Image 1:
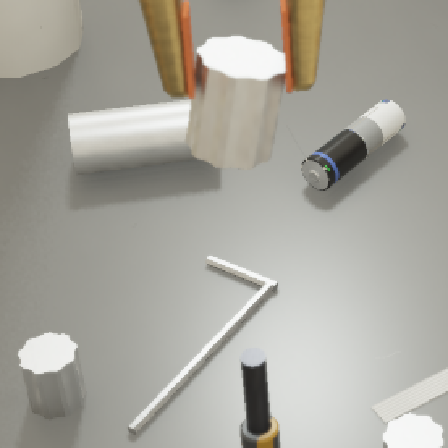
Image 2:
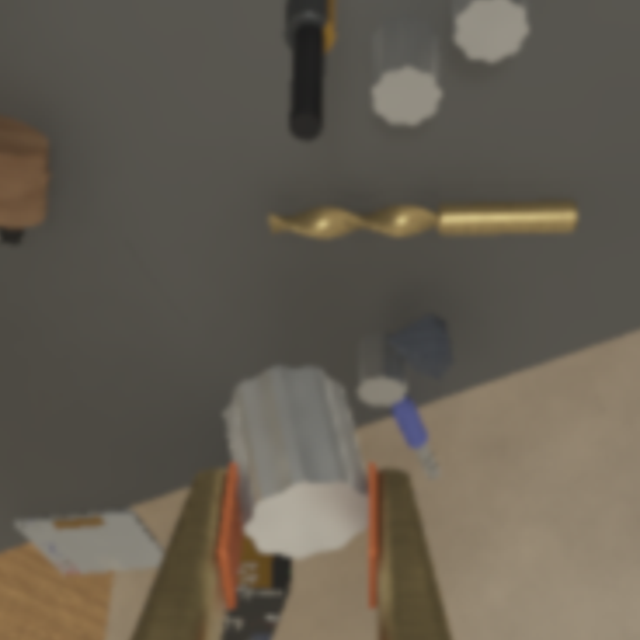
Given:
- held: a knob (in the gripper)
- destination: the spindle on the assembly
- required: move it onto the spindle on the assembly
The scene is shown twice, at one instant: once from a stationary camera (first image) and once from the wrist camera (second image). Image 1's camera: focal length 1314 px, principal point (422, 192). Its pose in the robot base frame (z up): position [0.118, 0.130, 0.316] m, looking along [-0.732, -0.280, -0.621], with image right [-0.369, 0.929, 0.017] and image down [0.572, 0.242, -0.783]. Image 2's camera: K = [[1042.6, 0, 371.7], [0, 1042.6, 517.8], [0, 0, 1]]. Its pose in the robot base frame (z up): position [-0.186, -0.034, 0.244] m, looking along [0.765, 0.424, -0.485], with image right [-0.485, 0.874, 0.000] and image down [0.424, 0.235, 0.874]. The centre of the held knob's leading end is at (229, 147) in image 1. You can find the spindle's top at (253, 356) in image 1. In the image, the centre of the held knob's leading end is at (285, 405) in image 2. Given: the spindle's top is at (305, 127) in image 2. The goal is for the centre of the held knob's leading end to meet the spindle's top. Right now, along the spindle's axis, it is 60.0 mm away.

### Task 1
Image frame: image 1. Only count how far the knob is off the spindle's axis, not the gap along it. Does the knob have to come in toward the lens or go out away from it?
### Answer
in

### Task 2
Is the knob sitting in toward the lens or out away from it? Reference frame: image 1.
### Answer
out

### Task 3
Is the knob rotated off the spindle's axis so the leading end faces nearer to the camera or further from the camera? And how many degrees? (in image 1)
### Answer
nearer, 5°

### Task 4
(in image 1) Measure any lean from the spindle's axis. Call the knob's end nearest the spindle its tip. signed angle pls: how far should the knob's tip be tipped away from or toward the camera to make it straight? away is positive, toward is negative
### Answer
+5°
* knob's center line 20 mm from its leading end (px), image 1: (242, 61)
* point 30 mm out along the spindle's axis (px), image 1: (244, 259)
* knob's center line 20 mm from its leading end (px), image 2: (308, 515)
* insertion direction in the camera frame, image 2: [0.00, -0.87, 0.49]
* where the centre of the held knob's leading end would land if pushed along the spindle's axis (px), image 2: (299, 123)
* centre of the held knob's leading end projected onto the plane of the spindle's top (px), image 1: (248, 354)
